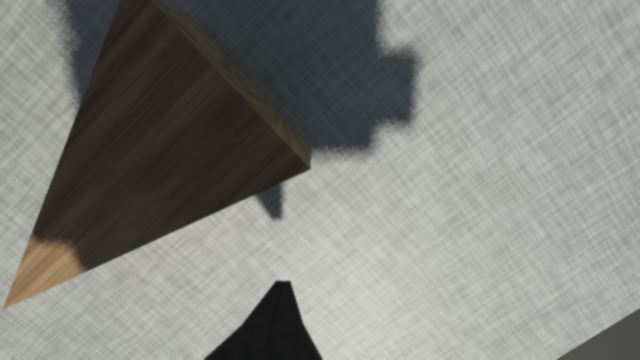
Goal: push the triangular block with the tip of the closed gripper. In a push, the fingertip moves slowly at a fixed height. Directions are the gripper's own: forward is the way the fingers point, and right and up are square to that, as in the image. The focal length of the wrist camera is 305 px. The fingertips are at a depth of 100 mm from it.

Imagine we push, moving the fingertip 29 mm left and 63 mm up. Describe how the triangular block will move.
It slides, and turns counterclockwise by about 45° (seen from above).

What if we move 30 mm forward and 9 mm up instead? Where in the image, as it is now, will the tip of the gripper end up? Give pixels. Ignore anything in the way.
(290, 236)

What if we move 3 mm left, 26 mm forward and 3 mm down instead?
(282, 267)

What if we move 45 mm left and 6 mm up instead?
(142, 287)

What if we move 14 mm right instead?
(325, 302)
